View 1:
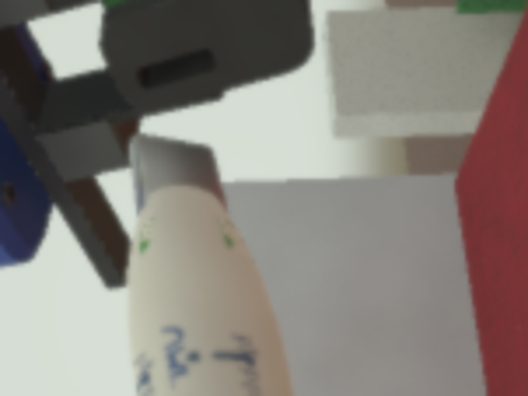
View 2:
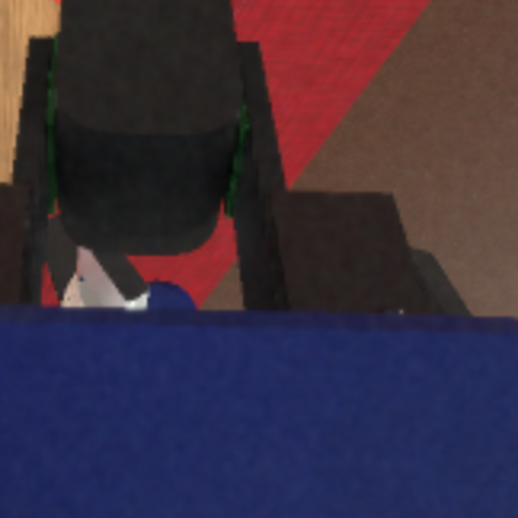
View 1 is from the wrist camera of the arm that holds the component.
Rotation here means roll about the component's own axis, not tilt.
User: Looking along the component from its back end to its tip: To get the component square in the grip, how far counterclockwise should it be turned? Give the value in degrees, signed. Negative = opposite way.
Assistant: 15.9
